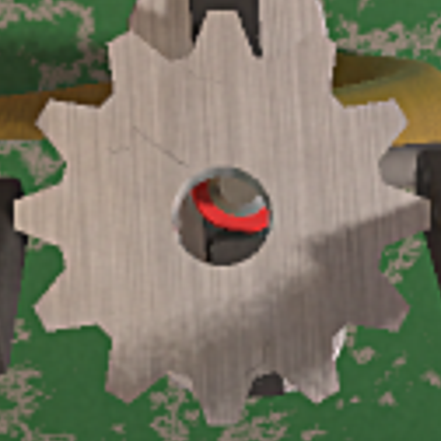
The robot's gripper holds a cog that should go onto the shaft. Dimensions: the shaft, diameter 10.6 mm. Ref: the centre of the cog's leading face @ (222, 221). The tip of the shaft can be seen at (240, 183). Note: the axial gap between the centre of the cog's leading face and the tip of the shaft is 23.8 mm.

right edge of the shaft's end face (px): (261, 183)
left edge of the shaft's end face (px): (219, 183)
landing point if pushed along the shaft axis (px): (225, 215)
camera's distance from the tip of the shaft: 19.7 cm
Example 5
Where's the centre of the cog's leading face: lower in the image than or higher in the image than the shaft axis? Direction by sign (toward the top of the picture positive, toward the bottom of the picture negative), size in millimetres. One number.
-5.0
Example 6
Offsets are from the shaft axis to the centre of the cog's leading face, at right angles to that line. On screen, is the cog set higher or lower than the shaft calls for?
lower
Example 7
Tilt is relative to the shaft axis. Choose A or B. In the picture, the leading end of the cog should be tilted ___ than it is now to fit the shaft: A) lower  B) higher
B
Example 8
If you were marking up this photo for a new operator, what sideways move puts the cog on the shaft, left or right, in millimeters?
Right, 2.4 mm
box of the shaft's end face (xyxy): [219, 162, 261, 205]
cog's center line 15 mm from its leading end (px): (222, 216)
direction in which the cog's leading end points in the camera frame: [0.00, 0.17, 0.99]
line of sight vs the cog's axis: 2°
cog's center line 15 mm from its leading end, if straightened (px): (220, 226)
